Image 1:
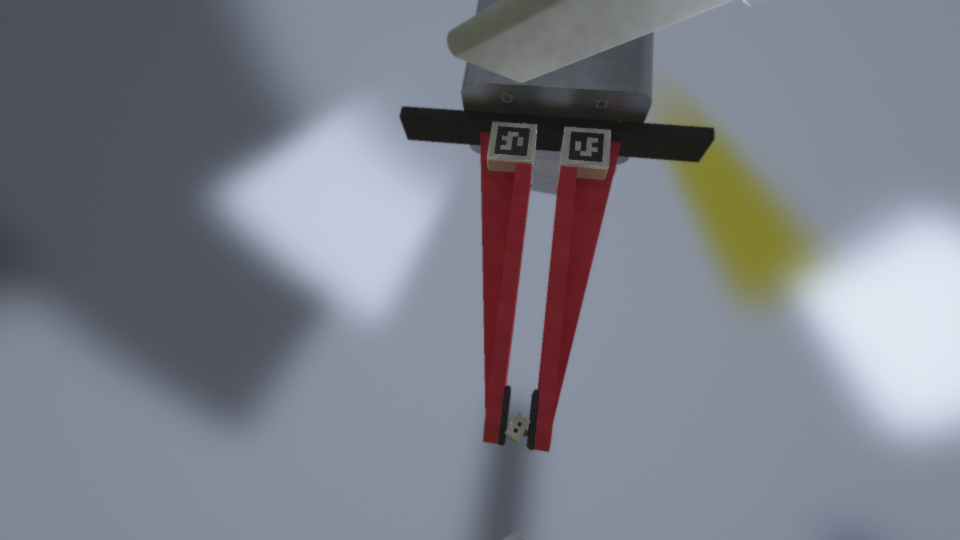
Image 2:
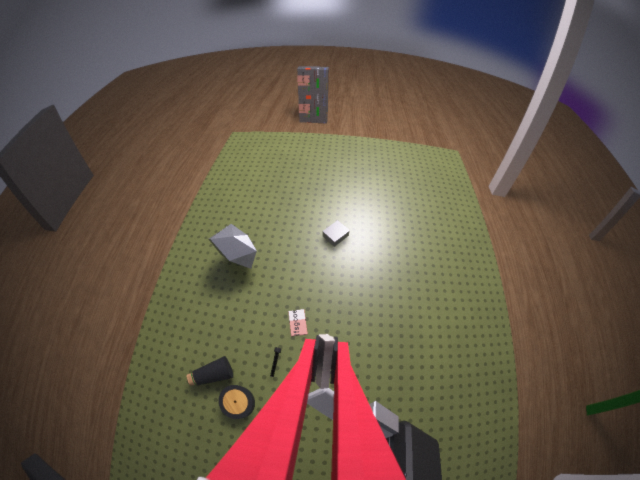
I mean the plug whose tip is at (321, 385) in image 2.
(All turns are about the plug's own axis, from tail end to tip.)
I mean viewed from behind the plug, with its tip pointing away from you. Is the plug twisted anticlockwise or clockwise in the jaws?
Anticlockwise
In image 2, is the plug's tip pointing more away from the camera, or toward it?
Away
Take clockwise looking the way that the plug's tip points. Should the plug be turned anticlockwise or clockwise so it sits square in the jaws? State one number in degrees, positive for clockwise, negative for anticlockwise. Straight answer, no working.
26
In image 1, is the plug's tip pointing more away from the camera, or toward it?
Toward
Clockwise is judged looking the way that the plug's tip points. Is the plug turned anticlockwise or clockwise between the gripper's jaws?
Anticlockwise
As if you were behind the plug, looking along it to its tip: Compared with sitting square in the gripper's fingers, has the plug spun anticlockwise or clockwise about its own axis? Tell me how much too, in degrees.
26 degrees anticlockwise
